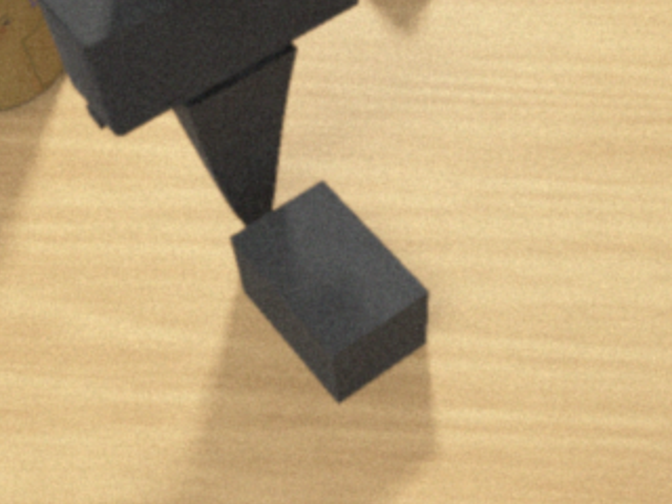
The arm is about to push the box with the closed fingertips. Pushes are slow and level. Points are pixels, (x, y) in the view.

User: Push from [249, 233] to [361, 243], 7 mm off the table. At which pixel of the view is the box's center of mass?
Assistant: [330, 291]

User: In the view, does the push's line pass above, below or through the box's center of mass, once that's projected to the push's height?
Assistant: Above it

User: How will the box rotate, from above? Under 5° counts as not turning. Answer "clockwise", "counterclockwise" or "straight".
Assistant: clockwise
